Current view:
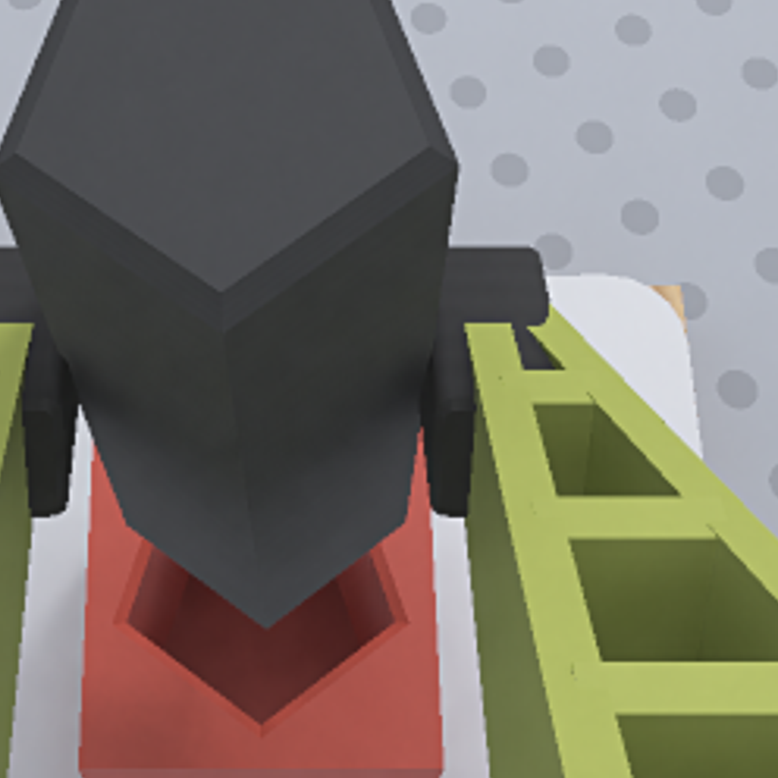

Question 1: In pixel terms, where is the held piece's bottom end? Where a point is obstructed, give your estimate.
(266, 482)

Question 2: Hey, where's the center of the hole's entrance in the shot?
(260, 575)

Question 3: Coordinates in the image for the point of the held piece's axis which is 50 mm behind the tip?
(240, 248)

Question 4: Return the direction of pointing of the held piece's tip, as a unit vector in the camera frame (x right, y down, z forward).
[0.04, 0.48, 0.87]

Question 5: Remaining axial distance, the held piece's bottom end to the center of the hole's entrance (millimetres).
Unclear when looking along the axis: probably 10 to 29 mm. A side view would settle it.

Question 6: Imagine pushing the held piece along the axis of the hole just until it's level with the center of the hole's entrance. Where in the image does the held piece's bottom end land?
(267, 565)

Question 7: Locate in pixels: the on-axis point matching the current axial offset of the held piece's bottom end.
(258, 493)

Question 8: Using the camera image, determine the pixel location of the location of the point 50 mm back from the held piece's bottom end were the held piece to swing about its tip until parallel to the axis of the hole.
(263, 211)

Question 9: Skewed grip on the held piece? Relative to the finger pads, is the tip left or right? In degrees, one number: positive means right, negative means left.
2

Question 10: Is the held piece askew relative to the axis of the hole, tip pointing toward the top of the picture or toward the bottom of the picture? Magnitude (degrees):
up, 2°

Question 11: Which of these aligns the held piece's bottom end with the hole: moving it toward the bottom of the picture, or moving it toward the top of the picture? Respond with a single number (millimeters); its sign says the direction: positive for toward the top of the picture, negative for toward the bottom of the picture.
-1
